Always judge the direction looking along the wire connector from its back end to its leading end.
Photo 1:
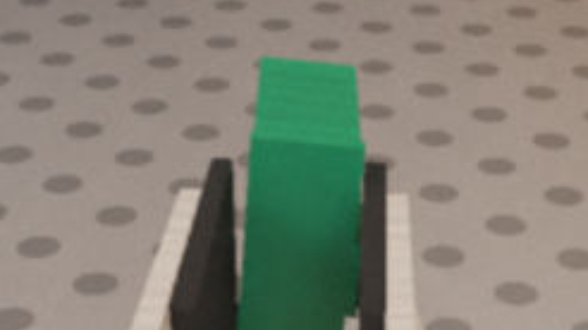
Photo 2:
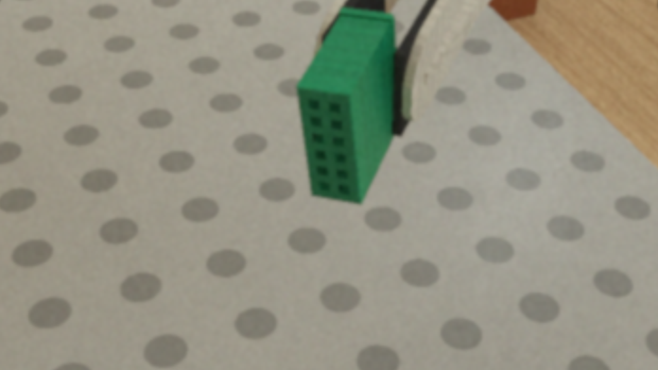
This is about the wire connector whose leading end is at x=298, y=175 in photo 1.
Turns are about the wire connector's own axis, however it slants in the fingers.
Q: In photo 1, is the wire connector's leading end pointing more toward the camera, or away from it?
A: away

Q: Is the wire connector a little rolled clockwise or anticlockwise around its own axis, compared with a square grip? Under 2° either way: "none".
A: clockwise

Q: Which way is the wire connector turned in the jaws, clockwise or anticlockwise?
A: clockwise
